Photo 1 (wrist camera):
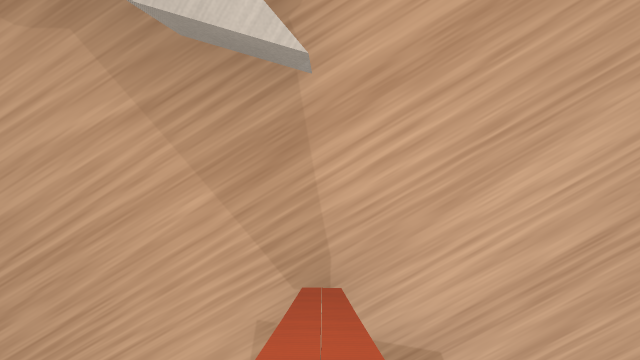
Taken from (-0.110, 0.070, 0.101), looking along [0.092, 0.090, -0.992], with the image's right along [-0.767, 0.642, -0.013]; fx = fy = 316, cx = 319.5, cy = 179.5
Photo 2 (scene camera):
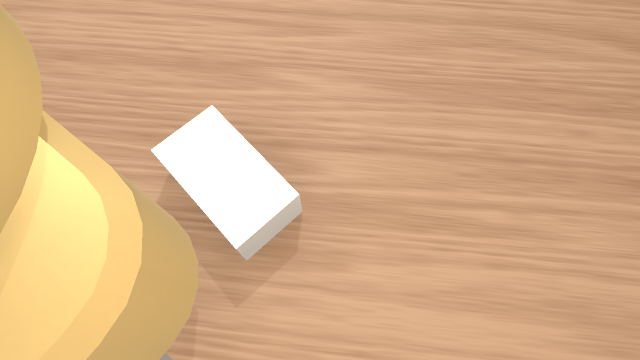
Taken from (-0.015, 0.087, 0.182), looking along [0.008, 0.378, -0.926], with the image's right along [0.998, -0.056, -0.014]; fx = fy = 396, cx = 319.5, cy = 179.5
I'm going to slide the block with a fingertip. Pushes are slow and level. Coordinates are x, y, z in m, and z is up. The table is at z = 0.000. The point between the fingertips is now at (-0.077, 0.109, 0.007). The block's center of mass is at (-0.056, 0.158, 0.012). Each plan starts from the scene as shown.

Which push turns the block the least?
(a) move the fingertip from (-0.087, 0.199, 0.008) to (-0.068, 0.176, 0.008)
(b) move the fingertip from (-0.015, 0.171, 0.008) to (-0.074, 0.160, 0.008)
(a)

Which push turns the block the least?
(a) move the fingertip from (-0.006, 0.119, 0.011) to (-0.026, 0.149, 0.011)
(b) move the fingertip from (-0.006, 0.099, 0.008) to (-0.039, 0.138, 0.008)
(b)

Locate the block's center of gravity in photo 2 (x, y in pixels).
(229, 181)
